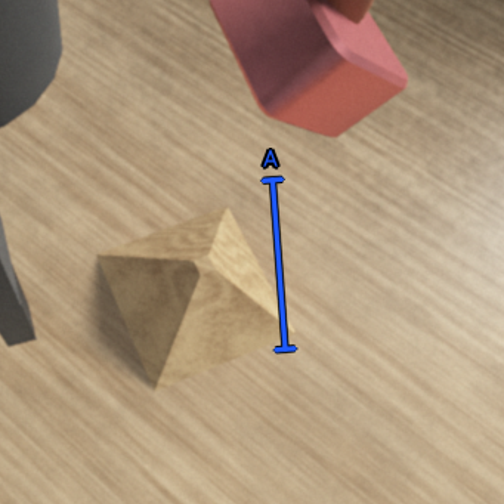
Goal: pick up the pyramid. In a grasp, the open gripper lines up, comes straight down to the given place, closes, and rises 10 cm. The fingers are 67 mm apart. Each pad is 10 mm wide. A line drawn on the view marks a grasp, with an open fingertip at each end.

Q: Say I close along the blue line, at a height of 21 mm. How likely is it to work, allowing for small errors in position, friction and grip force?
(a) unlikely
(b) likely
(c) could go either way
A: a
